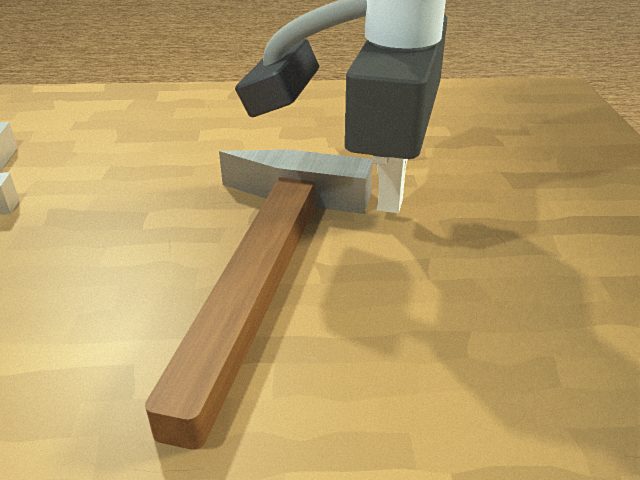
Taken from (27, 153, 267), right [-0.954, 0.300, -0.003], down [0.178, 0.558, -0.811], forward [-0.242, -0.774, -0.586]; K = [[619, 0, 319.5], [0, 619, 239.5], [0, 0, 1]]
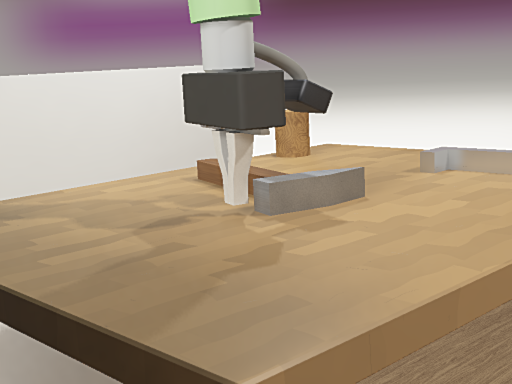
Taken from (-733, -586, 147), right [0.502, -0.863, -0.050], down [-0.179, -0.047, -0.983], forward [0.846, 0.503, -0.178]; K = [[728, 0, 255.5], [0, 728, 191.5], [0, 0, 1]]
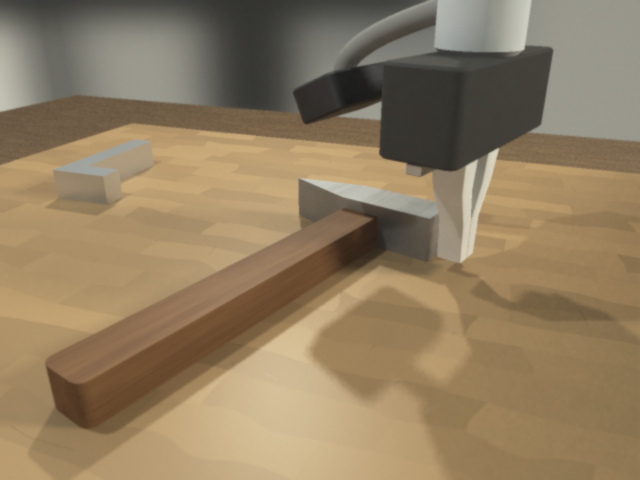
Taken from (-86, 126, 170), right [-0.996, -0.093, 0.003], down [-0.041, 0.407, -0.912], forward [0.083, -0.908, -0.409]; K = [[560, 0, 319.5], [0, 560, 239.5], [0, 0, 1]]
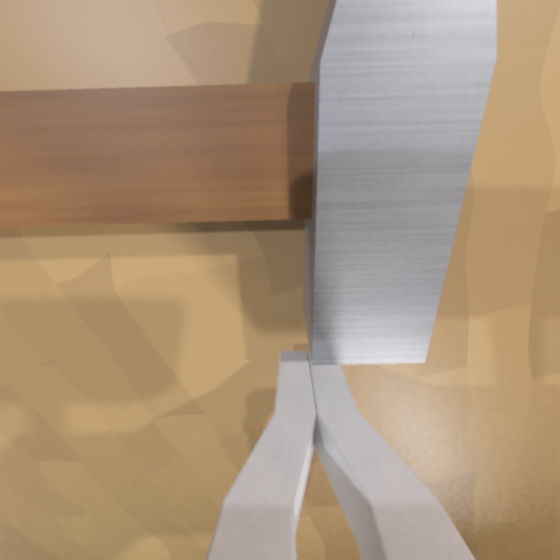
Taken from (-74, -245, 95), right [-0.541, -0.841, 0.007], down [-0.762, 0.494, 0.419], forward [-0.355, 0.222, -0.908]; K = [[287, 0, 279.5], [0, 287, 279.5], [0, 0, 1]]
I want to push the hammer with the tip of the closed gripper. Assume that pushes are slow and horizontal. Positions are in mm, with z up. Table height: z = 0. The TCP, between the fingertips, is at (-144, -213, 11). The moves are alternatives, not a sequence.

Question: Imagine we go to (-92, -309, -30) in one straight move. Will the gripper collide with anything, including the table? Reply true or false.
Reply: true

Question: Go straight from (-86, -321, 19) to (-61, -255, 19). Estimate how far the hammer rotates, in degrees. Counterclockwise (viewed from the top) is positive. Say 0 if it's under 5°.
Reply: 37

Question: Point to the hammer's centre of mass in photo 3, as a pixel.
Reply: (365, 223)

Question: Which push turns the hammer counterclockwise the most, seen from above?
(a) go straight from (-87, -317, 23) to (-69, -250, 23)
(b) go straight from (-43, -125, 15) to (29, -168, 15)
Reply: (a)

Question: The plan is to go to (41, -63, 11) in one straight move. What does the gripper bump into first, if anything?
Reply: The hammer
